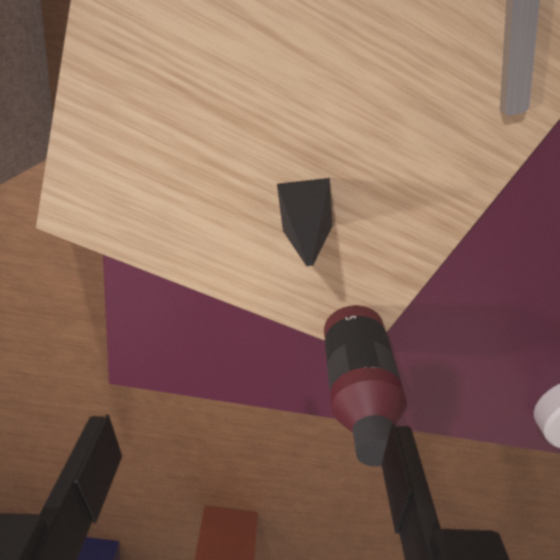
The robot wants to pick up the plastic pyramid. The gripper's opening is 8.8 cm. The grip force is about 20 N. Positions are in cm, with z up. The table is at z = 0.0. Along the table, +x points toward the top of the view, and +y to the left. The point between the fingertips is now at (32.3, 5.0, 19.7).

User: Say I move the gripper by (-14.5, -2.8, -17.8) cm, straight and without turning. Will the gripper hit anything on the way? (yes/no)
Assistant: yes

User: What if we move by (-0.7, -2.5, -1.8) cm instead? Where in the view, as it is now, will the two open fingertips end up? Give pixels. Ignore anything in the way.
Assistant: (206, 406) and (442, 414)

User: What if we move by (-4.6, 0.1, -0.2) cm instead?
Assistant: (140, 506) and (365, 514)

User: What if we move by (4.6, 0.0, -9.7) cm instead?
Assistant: (171, 196) and (359, 200)

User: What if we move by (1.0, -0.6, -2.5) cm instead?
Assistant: (152, 359) and (392, 366)

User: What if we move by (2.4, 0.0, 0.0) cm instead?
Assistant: (98, 384) and (397, 393)

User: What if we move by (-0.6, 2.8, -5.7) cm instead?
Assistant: (104, 335) and (297, 340)

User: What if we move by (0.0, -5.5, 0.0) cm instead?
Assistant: (284, 439) and (558, 448)

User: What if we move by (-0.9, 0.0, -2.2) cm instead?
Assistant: (143, 401) and (371, 408)
